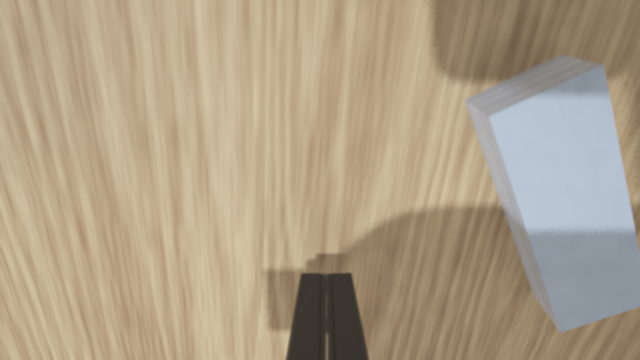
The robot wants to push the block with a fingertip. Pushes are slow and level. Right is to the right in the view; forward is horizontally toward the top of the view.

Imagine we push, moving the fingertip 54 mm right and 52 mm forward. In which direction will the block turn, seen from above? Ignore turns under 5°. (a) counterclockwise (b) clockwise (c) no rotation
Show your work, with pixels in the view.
The push goes from (326, 290) to (603, 87).
In the view, it goes mostly right.
The center of mass is at (560, 205). Projected to the push's height, it's at (566, 211).
The push's line passes above the center of mass.
Pushing right, above the center of mass, turns it clockwise.
Answer: b
